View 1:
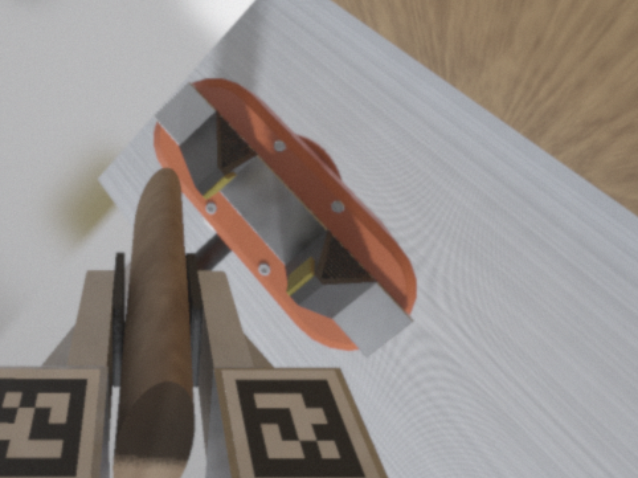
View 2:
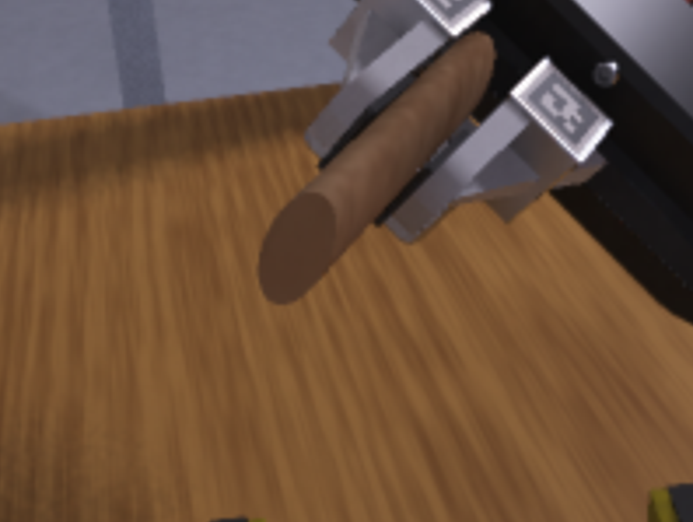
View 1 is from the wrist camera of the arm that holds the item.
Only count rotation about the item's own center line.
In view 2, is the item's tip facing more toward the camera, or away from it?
Toward
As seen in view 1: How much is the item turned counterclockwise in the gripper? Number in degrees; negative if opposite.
-9
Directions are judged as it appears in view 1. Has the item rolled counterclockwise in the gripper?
No
